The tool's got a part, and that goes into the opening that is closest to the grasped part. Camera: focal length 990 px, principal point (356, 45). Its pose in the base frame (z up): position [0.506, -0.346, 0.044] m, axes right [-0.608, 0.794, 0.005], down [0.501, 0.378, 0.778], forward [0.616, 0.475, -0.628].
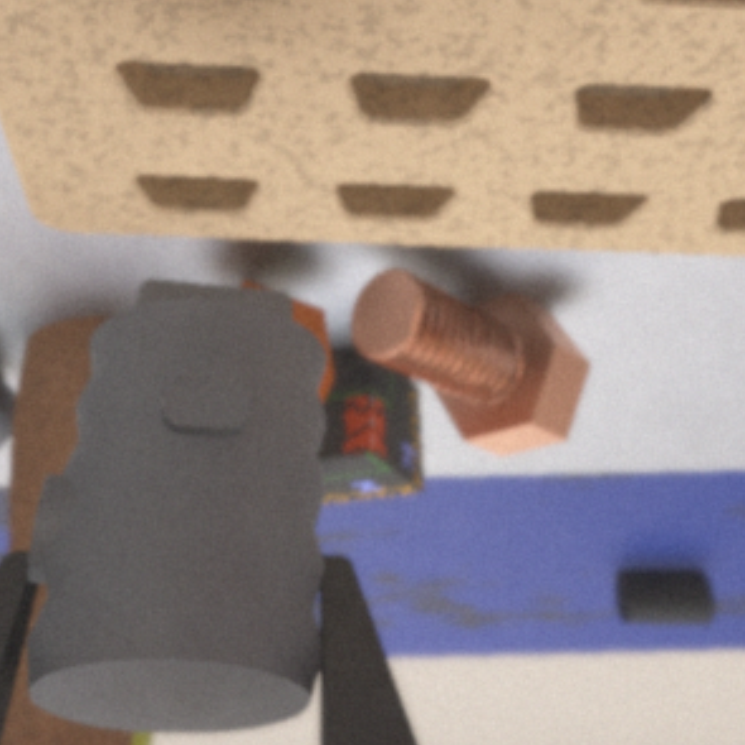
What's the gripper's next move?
Tilt the part's rear end 9° farther from the camera, pivoting on its leading end. Twist it 5° counterclockwise, as seen from its rear end. Move the part 5.4 mm left and 3.4 mm farther from the camera. Then push it straight in.

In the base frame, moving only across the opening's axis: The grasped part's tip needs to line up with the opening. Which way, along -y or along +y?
-y

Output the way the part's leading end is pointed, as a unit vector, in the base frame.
[0.14, 0.09, -0.99]

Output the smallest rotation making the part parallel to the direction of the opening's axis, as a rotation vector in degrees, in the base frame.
[-5, 8, 0]

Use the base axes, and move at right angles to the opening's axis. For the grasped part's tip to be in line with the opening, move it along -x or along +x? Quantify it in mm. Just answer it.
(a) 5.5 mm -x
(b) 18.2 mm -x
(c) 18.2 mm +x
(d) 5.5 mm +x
d

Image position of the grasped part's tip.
(214, 306)

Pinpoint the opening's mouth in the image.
(189, 90)

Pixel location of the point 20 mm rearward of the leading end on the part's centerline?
(193, 502)

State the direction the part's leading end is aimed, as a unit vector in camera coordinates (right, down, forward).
[-0.01, -0.66, 0.75]

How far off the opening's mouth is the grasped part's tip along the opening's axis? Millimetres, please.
29.3 mm

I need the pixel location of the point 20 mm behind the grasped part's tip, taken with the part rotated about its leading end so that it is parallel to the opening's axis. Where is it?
(196, 515)

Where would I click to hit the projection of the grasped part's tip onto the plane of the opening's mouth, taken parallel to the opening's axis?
(235, 78)
